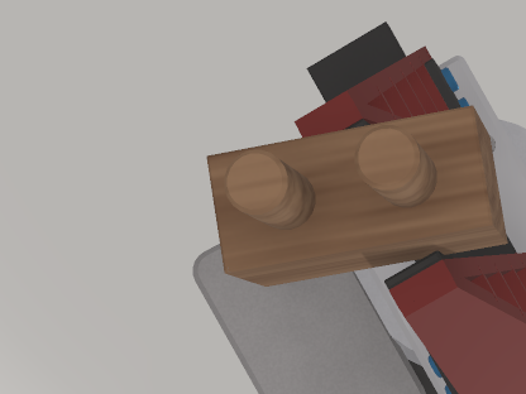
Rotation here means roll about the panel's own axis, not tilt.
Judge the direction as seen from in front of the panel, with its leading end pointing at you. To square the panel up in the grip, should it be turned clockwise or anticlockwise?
Anticlockwise
